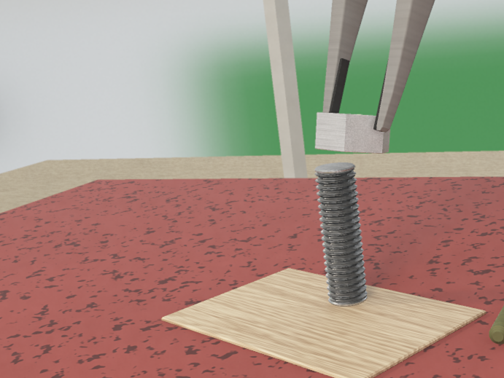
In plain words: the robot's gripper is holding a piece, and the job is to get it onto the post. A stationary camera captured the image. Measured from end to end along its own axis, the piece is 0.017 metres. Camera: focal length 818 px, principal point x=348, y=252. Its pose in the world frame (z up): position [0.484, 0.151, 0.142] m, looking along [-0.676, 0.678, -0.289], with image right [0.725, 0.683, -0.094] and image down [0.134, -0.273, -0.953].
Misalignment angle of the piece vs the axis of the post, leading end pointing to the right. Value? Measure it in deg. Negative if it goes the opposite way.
-9
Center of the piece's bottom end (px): x=352, y=150

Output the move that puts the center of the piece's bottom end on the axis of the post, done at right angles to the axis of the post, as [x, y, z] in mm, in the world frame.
[-2.7, -10.3, 0.0]

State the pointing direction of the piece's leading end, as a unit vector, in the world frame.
[-0.03, -0.19, -0.98]

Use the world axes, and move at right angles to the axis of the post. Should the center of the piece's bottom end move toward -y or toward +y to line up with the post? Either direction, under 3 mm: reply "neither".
-y

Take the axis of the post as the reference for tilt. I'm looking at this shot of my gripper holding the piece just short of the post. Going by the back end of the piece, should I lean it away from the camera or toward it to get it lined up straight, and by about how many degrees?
Toward the camera, 7°

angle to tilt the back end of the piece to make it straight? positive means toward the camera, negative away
+7°

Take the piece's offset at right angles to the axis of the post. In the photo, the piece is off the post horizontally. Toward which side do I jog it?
The left side

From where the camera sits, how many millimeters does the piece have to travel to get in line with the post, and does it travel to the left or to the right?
9.1 mm, to the left
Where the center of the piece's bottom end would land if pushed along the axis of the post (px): x=353, y=162
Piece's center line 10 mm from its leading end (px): x=353, y=129
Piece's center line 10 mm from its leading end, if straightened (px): x=350, y=129
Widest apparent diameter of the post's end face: 38 px
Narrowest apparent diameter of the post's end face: 7 px
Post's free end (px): x=334, y=166
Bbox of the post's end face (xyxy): [315, 162, 353, 170]

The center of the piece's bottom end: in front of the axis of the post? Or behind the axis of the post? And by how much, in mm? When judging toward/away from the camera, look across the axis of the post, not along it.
Can't tell exactly from this view: somewhere between 3.0 mm in front and 8.0 mm behind. I'd look again from closer, or from another side.
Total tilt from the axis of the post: 11°
